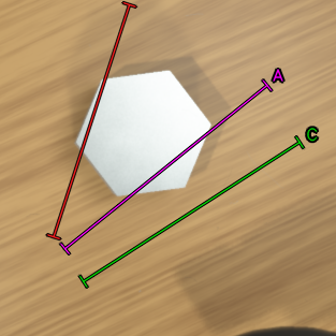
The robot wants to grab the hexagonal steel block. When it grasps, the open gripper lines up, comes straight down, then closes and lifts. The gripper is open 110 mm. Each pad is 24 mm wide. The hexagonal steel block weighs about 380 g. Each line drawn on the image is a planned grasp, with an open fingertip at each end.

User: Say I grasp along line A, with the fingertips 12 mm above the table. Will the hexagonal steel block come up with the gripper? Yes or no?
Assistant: Yes
